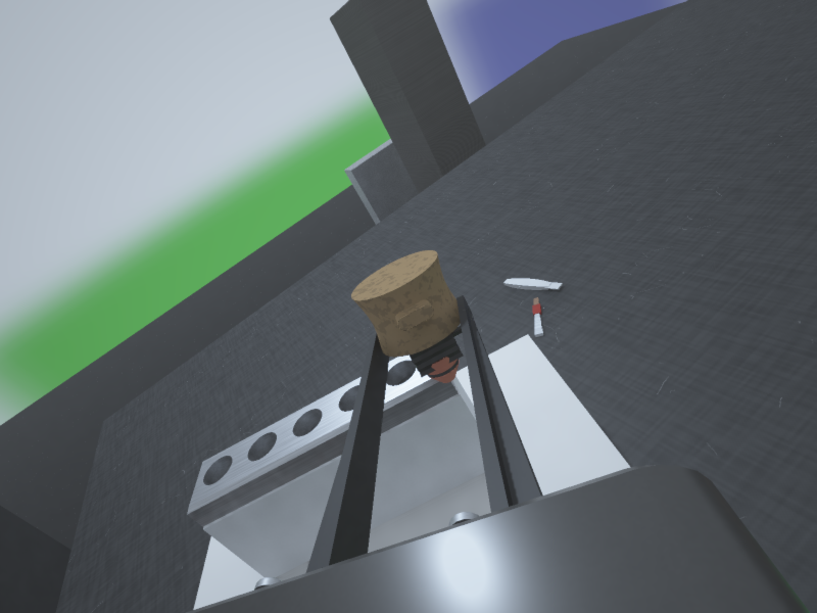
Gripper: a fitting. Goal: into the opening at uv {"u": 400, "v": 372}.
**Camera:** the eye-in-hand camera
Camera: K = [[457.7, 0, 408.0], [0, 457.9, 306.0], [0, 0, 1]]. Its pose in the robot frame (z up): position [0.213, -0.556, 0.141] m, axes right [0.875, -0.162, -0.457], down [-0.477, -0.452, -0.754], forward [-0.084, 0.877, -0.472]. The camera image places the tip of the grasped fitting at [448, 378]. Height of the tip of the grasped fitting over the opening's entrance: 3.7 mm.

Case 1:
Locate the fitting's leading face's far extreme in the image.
[446, 375]
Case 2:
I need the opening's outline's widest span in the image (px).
35 px
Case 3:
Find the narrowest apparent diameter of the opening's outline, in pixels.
20 px
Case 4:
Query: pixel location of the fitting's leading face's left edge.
[442, 382]
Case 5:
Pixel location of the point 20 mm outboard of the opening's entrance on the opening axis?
[379, 341]
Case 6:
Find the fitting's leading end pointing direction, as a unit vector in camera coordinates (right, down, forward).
[0.44, 0.83, 0.34]
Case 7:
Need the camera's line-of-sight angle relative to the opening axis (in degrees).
55°
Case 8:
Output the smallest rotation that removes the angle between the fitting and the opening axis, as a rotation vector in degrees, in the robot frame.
[9, -2, 0]
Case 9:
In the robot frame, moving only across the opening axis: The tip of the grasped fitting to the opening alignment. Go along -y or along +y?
+y
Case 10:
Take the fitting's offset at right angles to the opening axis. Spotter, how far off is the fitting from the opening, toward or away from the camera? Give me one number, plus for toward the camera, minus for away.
+27 mm
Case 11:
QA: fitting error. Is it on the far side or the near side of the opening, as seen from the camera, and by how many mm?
Near side, 27 mm
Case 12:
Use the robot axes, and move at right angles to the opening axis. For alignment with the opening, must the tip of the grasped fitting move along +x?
No
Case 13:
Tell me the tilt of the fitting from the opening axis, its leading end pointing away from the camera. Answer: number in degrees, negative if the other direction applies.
-8
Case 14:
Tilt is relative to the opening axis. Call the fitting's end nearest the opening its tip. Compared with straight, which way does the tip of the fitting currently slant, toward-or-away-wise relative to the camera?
Toward the camera
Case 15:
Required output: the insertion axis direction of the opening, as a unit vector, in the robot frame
[0.00, 0.00, -1.00]
